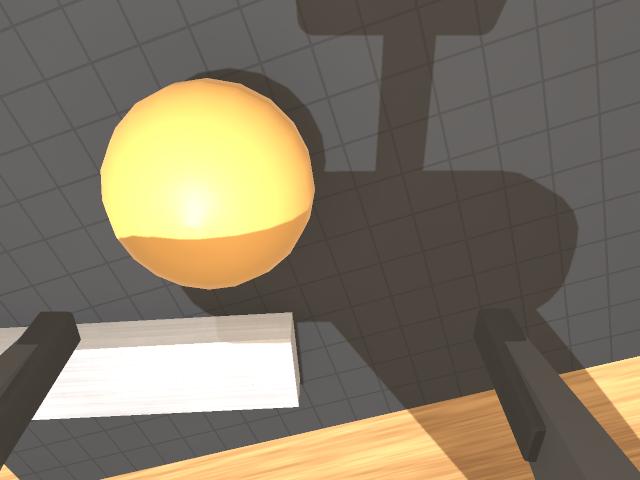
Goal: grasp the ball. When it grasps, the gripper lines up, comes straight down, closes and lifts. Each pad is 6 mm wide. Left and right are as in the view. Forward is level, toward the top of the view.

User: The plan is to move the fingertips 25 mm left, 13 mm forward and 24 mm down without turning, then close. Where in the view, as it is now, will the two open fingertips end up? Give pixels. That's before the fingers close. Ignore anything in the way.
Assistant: (9, 229) and (363, 226)

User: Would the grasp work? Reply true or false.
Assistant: false

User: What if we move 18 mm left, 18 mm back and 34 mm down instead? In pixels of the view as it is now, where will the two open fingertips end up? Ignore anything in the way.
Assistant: (79, 301) and (378, 299)

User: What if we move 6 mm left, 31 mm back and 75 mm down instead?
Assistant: (161, 263) and (395, 262)

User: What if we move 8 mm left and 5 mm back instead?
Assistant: (47, 342) and (436, 340)
